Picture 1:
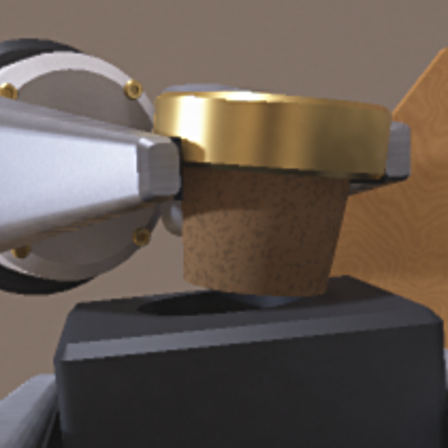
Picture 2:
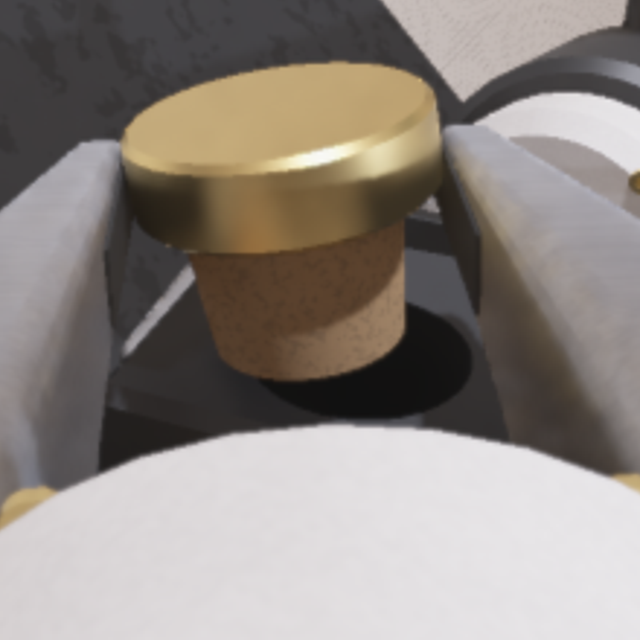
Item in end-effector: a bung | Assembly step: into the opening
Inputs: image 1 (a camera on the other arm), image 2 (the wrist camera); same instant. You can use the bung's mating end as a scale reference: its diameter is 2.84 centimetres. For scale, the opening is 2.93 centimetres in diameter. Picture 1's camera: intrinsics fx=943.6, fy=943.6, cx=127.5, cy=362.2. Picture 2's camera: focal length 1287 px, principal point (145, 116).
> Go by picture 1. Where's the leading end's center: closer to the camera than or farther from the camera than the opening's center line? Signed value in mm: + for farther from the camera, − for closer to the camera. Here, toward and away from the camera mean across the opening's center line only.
1.8

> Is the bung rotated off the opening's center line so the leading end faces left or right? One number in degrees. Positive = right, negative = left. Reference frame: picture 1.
-9.8
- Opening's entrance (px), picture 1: (219, 301)
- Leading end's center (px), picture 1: (254, 284)
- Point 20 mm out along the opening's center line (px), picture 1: (210, 186)
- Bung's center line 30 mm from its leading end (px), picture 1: (271, 109)
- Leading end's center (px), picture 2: (309, 331)
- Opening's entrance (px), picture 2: (358, 352)
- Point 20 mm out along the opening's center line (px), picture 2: (361, 218)
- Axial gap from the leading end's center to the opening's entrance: 2.2 mm
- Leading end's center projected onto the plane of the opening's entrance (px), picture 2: (309, 345)
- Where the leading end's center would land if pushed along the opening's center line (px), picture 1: (255, 296)
